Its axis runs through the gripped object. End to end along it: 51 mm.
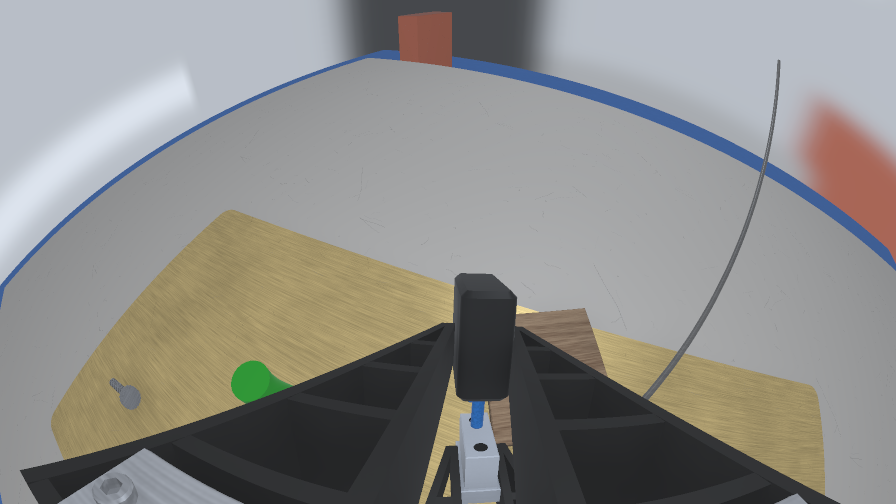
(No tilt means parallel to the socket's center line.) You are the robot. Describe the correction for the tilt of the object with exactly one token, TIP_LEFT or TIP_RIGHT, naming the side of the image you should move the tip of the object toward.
TIP_RIGHT

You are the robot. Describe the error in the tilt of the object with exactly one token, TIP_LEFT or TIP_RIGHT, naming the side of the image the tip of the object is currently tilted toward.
TIP_LEFT

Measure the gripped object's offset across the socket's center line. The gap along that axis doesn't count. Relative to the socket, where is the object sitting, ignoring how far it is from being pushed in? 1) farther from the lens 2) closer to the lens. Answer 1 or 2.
2

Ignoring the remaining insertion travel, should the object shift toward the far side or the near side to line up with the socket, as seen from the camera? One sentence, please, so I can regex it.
It should shift toward the far side.

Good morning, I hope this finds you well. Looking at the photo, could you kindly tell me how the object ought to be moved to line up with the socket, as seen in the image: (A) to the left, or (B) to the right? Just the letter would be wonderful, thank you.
B

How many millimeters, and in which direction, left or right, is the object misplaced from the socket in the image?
1.9 mm, left

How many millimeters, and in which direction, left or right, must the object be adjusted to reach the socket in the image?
1.9 mm, right

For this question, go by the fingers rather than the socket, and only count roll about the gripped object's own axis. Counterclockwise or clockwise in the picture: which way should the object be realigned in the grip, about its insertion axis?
clockwise

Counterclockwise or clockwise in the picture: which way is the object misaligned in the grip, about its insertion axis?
counterclockwise

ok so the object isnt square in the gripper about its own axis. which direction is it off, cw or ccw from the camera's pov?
ccw
